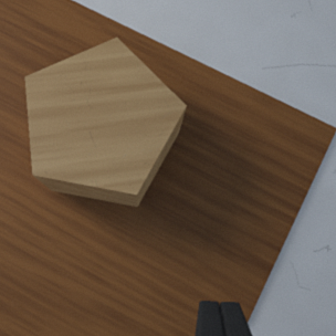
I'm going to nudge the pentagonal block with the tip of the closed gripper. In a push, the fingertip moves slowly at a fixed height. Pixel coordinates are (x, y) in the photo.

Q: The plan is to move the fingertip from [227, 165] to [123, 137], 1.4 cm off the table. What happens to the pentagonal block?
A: It slides along with almost no turn.
